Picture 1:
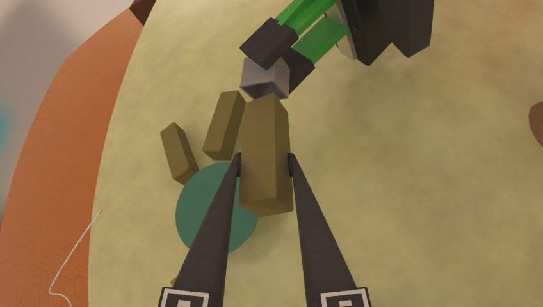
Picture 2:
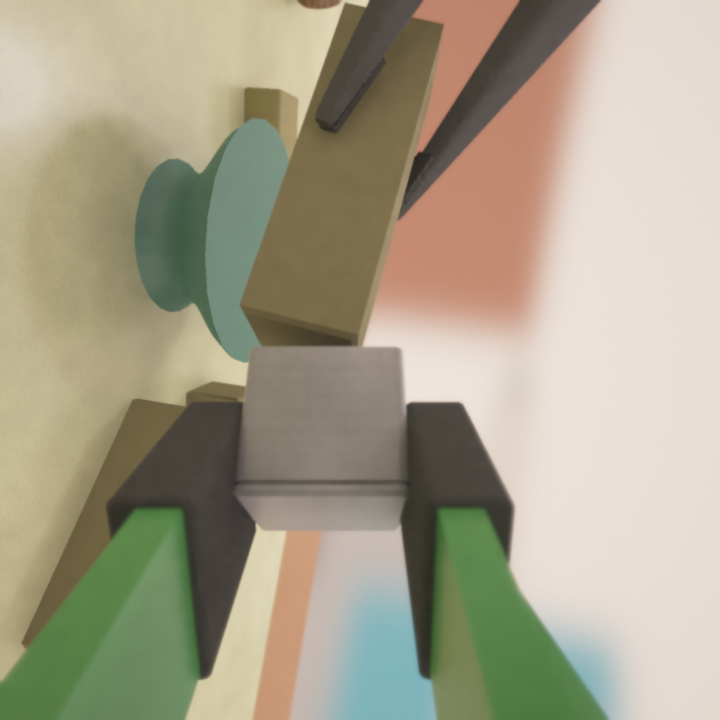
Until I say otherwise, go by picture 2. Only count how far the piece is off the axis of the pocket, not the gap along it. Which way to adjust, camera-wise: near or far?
Near.
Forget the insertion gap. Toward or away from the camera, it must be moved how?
Toward the camera
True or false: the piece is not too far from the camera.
False
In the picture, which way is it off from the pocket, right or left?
left
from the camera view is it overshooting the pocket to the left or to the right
to the left
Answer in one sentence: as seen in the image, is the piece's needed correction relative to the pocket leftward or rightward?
Its needed correction is rightward.
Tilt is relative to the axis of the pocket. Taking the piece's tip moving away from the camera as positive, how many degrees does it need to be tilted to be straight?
-14°
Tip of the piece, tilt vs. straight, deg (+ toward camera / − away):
-14°
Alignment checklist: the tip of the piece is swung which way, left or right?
left
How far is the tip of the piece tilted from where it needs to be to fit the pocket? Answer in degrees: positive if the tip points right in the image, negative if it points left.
-13°
